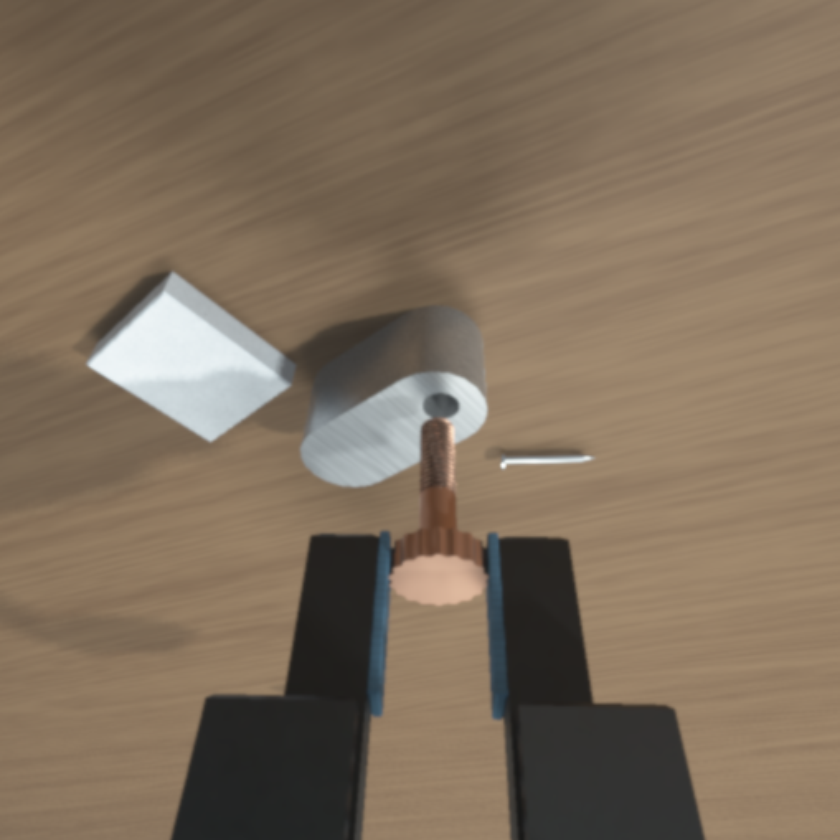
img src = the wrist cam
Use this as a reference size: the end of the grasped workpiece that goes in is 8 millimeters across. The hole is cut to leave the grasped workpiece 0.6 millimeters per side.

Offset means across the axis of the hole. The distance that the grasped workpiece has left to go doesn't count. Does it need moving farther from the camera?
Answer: Yes.

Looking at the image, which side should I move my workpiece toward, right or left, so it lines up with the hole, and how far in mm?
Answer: Right, 0.9 mm
